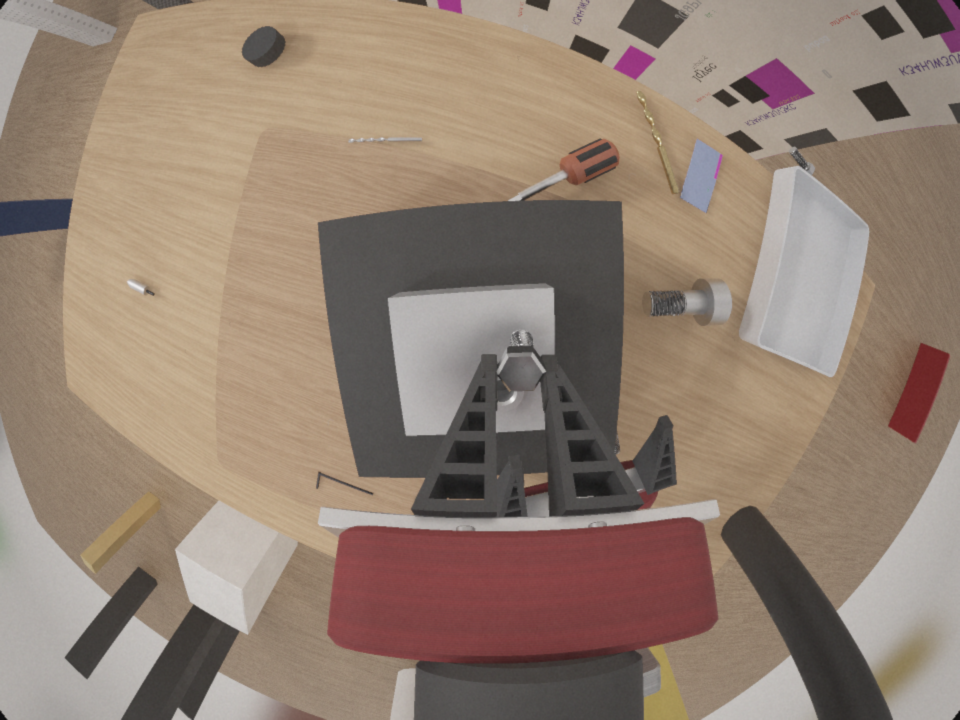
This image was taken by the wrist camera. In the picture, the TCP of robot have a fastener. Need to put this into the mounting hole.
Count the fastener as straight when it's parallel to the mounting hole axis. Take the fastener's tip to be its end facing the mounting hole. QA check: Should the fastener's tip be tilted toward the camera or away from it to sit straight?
The tip should be tilted 9° away from the camera.
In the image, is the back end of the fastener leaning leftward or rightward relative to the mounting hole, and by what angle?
Leftward, 7°
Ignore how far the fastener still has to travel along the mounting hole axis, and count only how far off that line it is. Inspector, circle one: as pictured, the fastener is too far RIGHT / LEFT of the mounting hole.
Right
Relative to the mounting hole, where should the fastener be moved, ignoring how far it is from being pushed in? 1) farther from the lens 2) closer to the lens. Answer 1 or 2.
1
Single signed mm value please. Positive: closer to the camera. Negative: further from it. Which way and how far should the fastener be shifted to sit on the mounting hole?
-24.6
